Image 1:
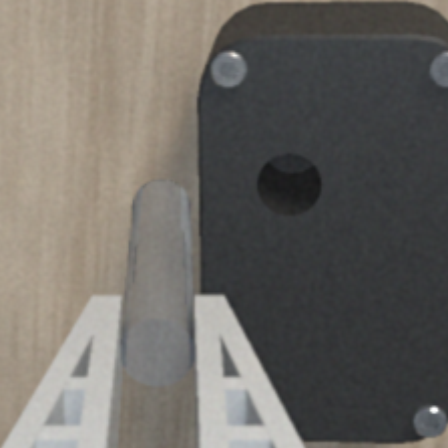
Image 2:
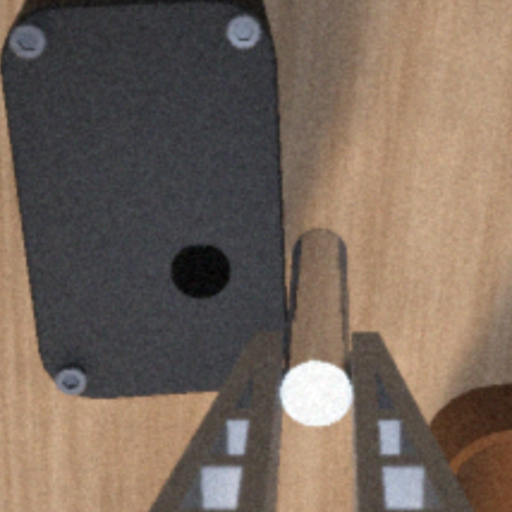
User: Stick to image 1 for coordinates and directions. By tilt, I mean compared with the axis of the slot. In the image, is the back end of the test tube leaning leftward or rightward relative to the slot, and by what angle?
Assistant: Rightward, 6°
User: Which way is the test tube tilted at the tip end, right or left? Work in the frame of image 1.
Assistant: Left
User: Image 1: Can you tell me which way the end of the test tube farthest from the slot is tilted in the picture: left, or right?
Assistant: Right
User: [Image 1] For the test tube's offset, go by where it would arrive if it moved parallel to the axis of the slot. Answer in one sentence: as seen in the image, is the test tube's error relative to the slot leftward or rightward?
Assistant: Its error is leftward.
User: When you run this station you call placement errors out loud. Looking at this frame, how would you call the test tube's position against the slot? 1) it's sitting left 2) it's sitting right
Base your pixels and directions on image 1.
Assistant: 1
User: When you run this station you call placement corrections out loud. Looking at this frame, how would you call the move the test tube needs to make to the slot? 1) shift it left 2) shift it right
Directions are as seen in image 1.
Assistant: 2
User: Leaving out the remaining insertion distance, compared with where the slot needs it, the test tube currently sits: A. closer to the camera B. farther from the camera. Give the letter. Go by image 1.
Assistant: B
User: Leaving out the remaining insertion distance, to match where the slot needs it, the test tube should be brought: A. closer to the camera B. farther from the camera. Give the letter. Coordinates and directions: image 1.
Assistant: A
